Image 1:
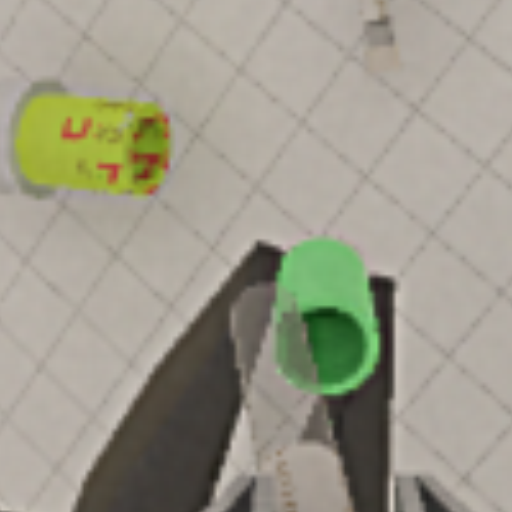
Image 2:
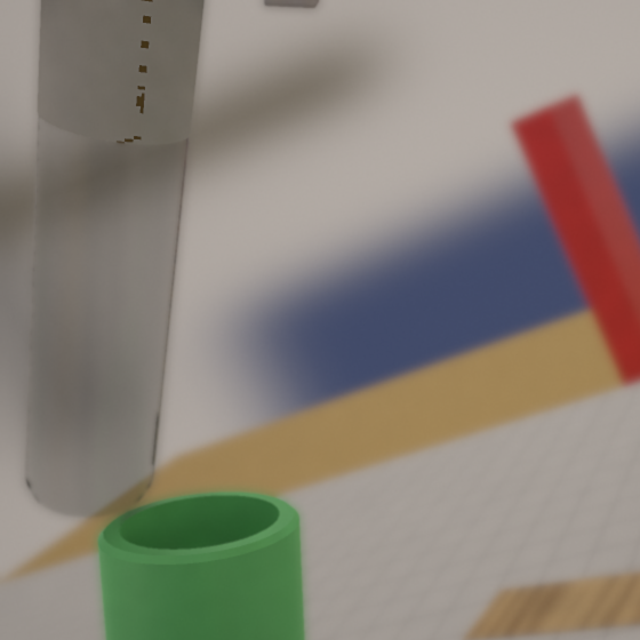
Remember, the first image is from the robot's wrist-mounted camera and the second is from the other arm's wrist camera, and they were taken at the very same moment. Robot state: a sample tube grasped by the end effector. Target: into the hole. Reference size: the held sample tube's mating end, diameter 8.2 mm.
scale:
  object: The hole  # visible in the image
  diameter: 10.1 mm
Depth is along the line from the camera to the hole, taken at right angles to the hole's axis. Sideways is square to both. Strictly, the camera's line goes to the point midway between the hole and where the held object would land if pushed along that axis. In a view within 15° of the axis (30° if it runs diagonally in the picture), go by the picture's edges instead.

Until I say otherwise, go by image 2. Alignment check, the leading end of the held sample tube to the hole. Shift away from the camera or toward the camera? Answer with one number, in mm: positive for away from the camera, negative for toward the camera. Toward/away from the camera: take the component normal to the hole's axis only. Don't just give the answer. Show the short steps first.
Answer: Image 2: tip at (90, 485), hole at (201, 520)
Image 1: tip at (263, 308), hole at (325, 346)
Let g be the gap along the axis, d the offset away from image 2's camera, and s the offset to the right in image 2
s ≈ -6.8 mm
In image 2 it looks 3.3 mm out along the axis: 0.94 g + 0.33 d + 0.02 s = 3.3
In image 1 it looks -4.8 mm out along the axis: 0.37 g - 0.93 d - 0.04 s = -4.8
Solving: g = 1.5 mm, d = 6.1 mm
Answer: -6.1

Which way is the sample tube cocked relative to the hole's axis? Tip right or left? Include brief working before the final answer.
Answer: Tip at (90, 485)
30 mm back along its center line: (120, 54)
If it were straight, that would be at (52, 36)
The difference has a component of 70.7 px right
At about 18.38 px/mm, that's 70.7 / 18.38 = 3.8 mm
Its tail end leans asin(3.8 / 30) = 7° that way, so its tip points left
Answer: left

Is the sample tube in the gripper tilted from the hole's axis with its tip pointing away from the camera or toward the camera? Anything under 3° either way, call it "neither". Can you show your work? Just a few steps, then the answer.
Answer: If it were straight, the sample tube would be seen about 73° from end-on
It's seen about 54° from end-on
Its tail end leans 73 - 54 = 19° toward the camera, so its tip points away from the camera
Answer: away
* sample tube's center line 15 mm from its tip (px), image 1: (282, 396)
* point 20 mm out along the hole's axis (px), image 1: (330, 419)
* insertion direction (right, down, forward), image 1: [0.00, -0.18, 0.98]
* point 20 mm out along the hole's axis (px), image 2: (182, 219)
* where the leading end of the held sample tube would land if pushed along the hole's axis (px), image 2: (92, 505)
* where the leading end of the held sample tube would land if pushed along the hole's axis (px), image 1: (264, 304)
